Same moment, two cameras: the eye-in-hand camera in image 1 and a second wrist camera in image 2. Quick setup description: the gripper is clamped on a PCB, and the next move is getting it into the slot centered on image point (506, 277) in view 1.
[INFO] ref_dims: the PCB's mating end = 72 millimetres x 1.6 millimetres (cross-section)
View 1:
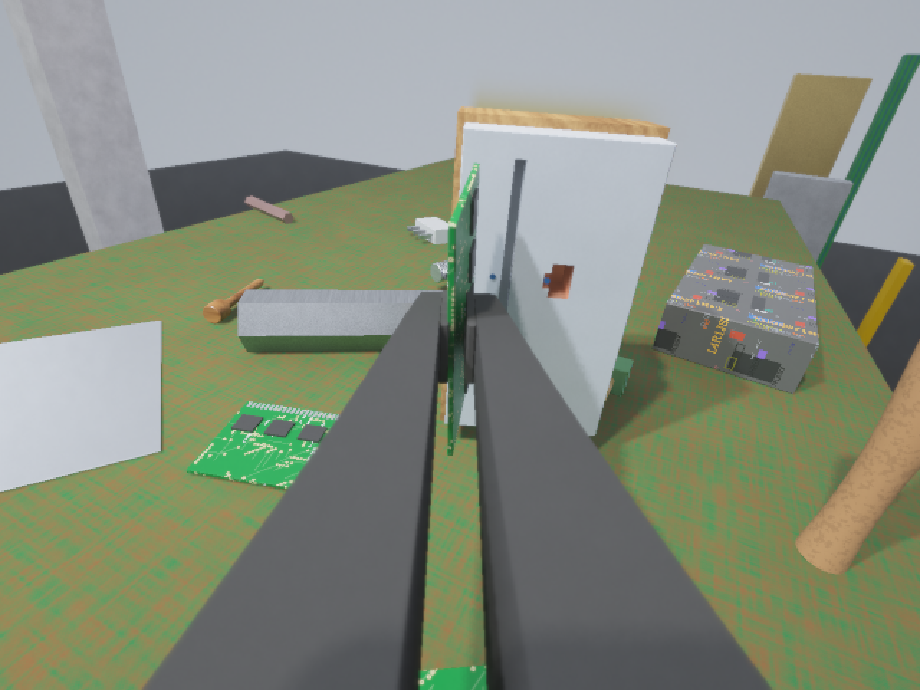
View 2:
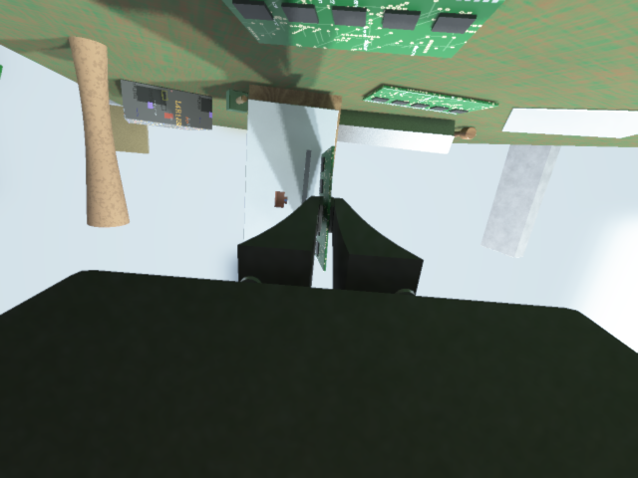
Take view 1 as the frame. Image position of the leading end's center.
(472, 279)
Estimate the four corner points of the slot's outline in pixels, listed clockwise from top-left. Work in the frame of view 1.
(515, 158), (526, 159), (499, 370), (490, 369)
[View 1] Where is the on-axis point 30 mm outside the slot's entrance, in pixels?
(510, 318)
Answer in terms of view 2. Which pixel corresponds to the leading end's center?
(319, 206)
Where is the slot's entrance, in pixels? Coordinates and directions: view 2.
(304, 202)
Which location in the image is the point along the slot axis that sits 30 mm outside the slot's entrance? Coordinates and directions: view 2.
(302, 210)
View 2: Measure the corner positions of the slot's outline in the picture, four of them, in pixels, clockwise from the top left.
(306, 149), (311, 150), (301, 249), (297, 248)
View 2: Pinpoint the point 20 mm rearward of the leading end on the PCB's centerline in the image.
(323, 208)
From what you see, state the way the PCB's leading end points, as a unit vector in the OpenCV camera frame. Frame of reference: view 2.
[-0.13, -0.18, 0.97]
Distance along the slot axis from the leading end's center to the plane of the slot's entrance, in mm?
6 mm
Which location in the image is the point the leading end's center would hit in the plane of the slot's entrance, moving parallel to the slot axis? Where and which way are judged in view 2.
(318, 204)
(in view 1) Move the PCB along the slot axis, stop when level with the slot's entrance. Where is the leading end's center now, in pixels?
(472, 272)
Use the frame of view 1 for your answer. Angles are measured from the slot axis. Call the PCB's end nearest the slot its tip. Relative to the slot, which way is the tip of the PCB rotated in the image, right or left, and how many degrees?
Right, 6 degrees
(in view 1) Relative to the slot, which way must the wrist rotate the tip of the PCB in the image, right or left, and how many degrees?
Left, 6 degrees
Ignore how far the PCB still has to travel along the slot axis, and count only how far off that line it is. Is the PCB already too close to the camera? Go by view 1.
Yes
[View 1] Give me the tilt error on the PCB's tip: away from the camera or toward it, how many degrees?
Toward the camera, 7°
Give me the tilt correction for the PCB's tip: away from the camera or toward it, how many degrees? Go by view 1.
Away from the camera, 7°
